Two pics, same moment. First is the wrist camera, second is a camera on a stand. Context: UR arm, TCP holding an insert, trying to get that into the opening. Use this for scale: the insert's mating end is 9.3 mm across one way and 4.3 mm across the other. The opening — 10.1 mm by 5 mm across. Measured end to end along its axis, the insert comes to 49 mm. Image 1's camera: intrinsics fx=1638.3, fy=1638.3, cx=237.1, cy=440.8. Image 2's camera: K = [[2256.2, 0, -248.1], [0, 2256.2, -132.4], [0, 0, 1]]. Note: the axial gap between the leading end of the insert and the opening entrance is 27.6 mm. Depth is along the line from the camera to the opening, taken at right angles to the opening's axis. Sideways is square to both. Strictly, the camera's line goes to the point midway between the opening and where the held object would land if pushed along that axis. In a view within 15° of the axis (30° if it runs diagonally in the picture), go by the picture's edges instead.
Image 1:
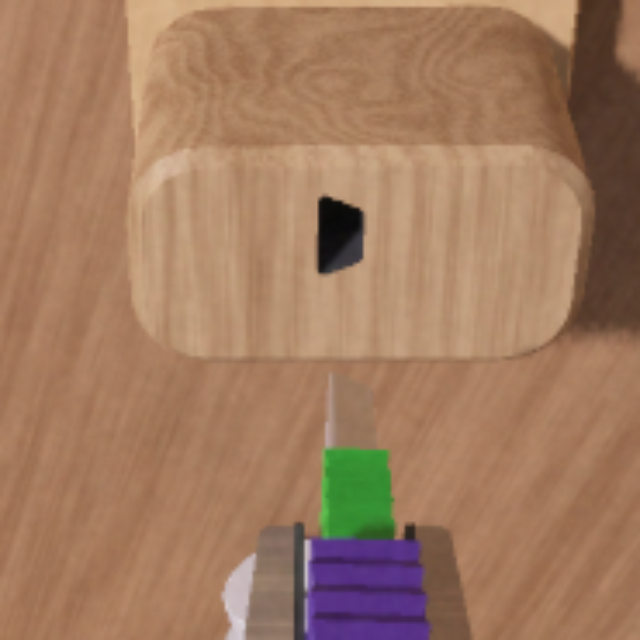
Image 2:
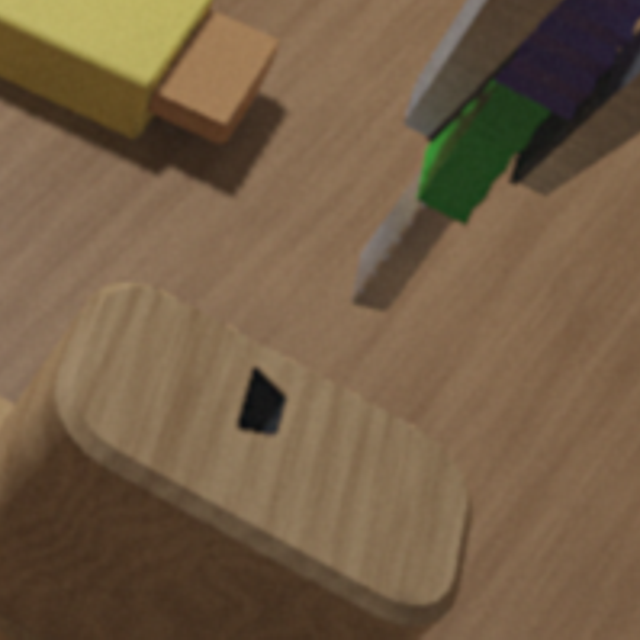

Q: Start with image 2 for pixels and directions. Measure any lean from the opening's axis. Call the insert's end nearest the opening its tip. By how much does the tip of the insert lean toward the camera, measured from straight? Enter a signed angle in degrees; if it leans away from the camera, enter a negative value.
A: 9°
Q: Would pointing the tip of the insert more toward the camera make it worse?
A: Yes
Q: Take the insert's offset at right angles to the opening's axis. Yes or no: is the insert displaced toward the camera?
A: Yes
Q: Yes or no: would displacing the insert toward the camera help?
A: No
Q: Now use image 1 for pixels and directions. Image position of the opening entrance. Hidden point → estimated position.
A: (340, 236)
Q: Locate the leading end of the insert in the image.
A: (348, 413)
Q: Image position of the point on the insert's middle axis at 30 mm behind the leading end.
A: (358, 594)
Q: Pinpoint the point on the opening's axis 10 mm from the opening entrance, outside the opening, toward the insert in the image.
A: (343, 288)
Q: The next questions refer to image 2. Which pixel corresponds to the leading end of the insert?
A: (372, 287)
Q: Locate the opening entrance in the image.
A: (263, 405)
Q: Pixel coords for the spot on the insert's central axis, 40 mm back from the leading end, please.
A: (572, 11)
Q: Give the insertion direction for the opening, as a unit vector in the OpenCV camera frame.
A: [-0.29, 0.69, 0.66]
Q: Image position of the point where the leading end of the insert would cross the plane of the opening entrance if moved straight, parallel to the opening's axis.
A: (258, 422)
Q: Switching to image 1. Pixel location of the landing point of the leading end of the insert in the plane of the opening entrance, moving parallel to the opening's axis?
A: (340, 257)
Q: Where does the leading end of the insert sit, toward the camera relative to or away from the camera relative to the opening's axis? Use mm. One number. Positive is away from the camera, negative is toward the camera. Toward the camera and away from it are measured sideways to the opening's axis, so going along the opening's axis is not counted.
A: 2.7
